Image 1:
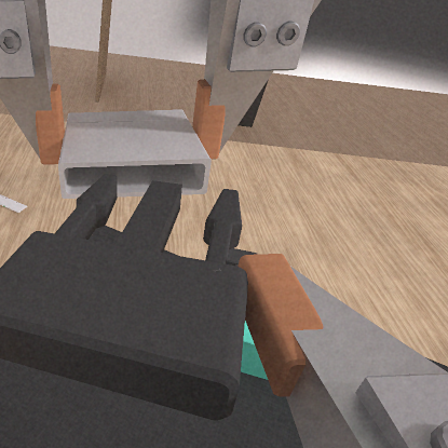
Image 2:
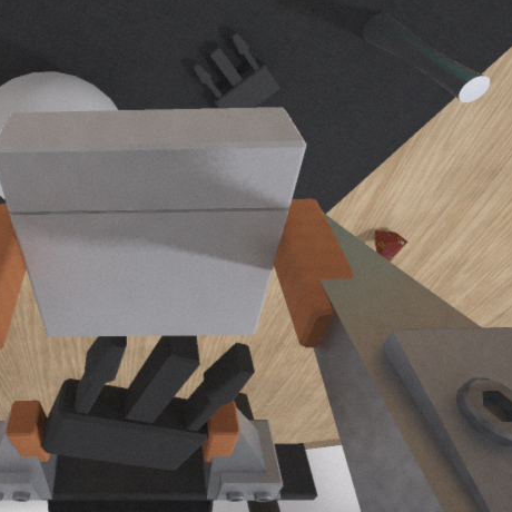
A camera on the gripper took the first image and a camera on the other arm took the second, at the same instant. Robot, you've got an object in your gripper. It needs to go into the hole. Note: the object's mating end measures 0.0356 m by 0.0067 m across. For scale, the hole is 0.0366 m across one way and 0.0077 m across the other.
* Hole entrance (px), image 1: [134, 179]
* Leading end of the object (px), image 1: [166, 194]
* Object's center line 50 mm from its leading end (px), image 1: [89, 353]
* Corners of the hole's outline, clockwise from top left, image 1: [63, 167], [206, 163], [202, 190], [66, 194]
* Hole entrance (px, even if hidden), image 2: [150, 312]
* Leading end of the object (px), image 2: [183, 344]
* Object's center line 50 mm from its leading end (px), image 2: [114, 440]
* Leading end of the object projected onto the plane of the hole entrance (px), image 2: [186, 315]
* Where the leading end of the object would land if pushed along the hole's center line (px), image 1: [161, 175]
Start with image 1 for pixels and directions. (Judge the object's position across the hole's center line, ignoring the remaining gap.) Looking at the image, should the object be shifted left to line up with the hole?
Yes
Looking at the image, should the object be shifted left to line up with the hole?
Yes
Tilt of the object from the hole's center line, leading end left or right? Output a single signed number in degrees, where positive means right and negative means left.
20
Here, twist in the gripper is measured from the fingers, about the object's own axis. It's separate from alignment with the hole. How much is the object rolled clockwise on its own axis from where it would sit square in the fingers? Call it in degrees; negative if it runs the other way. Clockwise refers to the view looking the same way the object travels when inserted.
0
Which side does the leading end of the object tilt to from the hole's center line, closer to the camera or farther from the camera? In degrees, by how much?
Farther, 6°
